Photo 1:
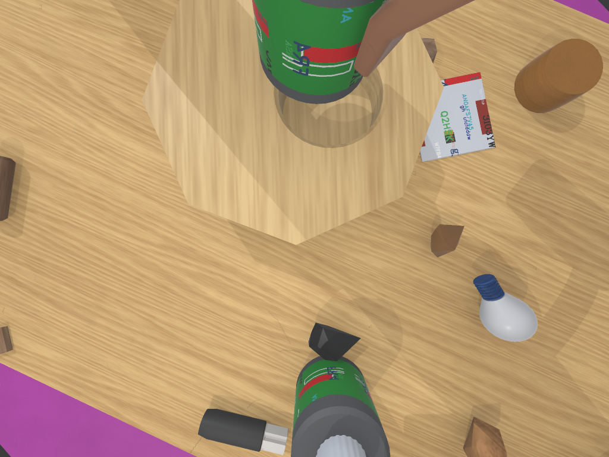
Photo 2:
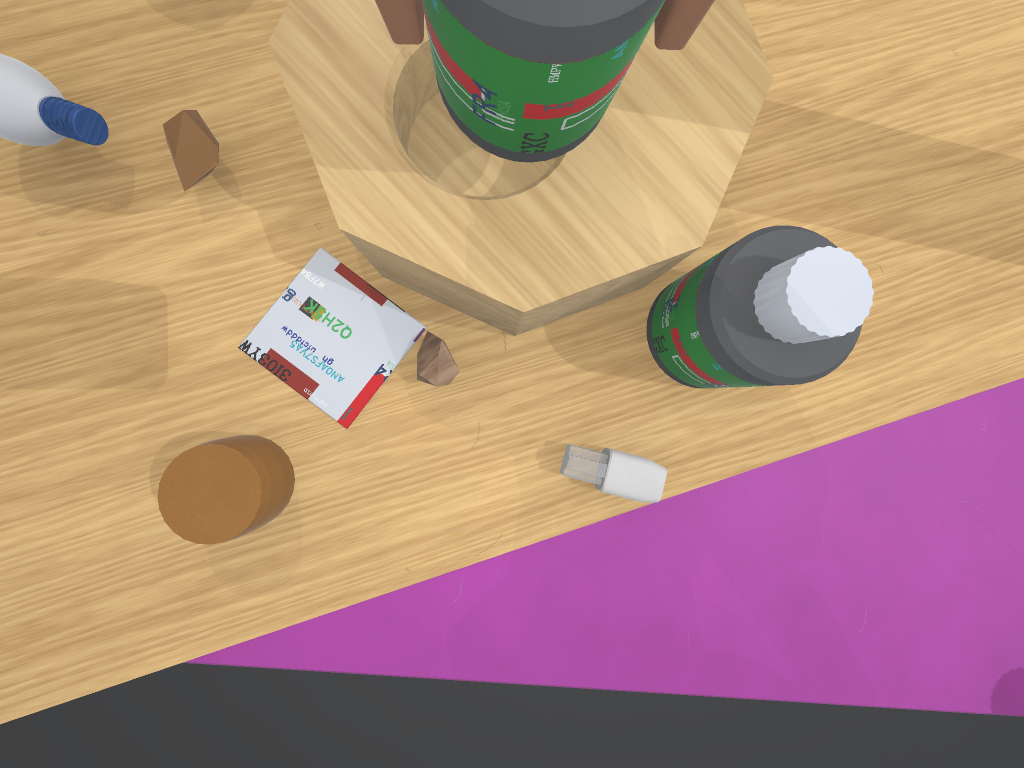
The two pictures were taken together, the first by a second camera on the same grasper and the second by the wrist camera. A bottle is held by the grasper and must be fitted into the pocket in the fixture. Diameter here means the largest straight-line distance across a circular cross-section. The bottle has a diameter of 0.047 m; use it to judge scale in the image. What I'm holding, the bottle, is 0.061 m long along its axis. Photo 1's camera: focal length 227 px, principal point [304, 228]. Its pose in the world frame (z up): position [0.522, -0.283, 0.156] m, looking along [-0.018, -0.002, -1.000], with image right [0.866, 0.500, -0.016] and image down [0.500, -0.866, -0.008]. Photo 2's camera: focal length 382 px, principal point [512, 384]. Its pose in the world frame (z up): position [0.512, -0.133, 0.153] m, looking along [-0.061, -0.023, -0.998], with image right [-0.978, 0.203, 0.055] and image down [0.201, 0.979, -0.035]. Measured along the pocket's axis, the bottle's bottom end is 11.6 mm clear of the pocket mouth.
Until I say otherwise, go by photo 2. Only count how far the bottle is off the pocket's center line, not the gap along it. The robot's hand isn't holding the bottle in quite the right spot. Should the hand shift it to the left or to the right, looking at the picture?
It should shift it to the left.

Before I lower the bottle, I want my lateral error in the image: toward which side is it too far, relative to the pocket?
The right.

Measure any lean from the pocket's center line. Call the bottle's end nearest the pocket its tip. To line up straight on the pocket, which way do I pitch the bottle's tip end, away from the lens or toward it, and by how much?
Toward the lens, 9°

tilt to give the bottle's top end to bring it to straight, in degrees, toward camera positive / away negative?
-9°

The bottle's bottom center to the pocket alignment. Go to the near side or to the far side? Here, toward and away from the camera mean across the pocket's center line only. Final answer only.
near side

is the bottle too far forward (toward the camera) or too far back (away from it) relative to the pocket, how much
too far back, 0.9 mm

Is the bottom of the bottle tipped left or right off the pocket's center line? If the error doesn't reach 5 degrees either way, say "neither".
neither
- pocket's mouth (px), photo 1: [331, 90]
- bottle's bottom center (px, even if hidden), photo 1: [313, 58]
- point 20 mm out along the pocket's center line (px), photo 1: [336, 60]
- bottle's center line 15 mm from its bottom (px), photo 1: [318, 24]
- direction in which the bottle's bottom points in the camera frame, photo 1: [-0.07, 0.13, 0.99]
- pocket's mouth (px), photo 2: [482, 104]
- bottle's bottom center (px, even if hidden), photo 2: [525, 71]
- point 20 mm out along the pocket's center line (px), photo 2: [480, 41]
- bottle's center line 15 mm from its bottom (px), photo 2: [532, 25]
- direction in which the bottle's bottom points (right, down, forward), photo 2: [-0.07, -0.12, 0.99]
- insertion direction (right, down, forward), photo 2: [-0.05, 0.03, 1.00]
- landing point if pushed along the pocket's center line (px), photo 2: [521, 105]
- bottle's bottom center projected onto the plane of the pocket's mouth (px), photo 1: [312, 76]
